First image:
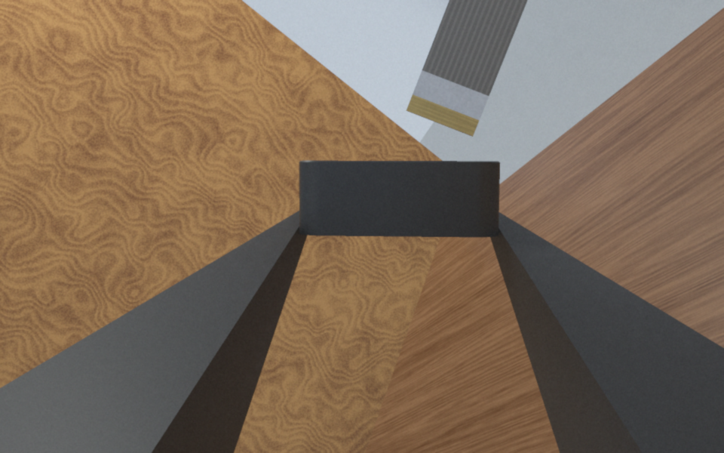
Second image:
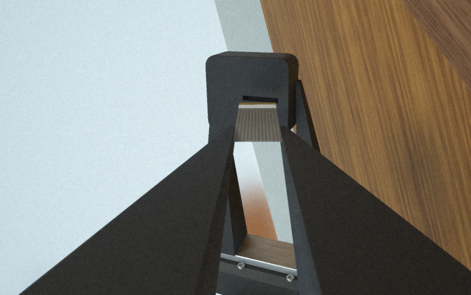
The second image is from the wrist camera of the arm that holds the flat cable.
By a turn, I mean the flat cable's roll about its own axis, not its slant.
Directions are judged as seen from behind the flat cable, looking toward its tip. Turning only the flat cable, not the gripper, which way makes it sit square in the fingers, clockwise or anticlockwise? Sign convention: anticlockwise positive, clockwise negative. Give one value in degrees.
0
